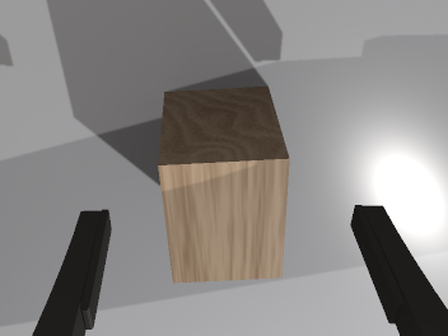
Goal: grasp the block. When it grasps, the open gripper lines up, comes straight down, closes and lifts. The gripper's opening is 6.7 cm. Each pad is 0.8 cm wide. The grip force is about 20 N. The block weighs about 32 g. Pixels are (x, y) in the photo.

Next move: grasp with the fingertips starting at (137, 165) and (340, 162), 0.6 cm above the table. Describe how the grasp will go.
It's held firmly, and lifts cleanly.
